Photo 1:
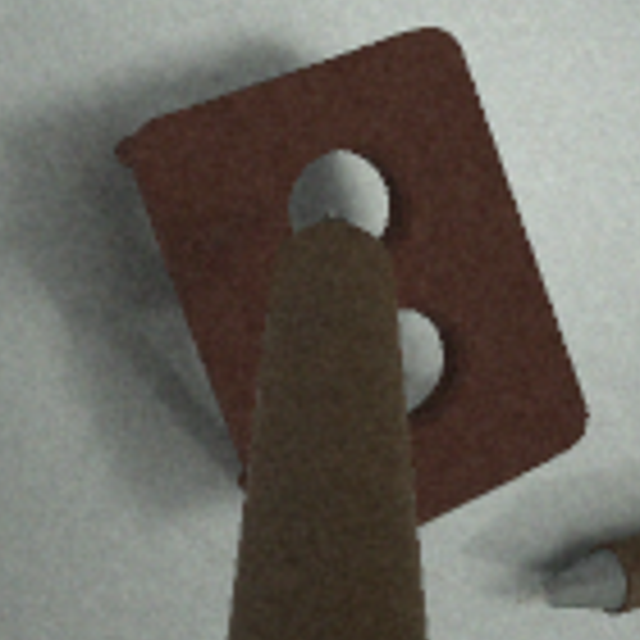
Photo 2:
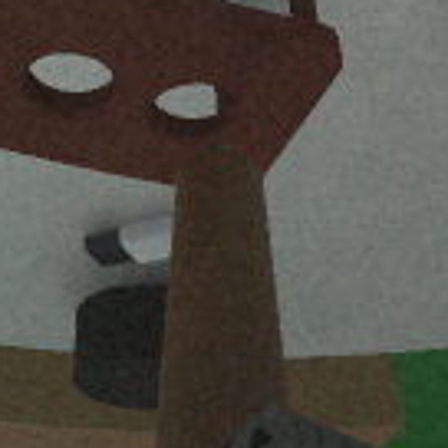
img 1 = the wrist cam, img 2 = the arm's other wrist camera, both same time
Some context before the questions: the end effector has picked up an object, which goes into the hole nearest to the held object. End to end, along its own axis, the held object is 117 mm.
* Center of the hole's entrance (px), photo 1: (349, 209)
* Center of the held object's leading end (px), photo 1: (333, 216)
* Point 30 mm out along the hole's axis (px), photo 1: (444, 220)
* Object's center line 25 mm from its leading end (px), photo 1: (332, 304)
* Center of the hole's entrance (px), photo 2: (196, 116)
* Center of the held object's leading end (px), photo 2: (219, 142)
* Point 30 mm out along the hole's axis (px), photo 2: (202, 250)
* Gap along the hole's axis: 10.2 mm
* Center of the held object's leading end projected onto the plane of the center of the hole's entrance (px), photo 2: (216, 99)
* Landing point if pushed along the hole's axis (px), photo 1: (306, 212)
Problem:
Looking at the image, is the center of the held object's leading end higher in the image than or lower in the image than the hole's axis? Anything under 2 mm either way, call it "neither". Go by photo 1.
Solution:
neither
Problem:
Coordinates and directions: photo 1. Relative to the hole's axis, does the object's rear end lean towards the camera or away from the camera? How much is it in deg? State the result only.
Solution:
18° towards
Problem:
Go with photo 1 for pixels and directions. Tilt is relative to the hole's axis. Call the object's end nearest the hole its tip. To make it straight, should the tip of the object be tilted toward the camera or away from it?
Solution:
The tip should be tilted 18° toward the camera.
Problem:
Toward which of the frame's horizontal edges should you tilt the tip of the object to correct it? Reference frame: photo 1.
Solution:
Toward the bottom edge
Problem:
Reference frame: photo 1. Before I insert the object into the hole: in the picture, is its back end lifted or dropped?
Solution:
Dropped
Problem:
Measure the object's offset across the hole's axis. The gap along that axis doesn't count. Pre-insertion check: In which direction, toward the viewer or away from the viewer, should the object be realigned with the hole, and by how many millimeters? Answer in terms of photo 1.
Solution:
Away from the viewer, 6.0 mm
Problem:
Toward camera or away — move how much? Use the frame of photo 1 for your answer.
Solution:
6.0 mm away from the camera.
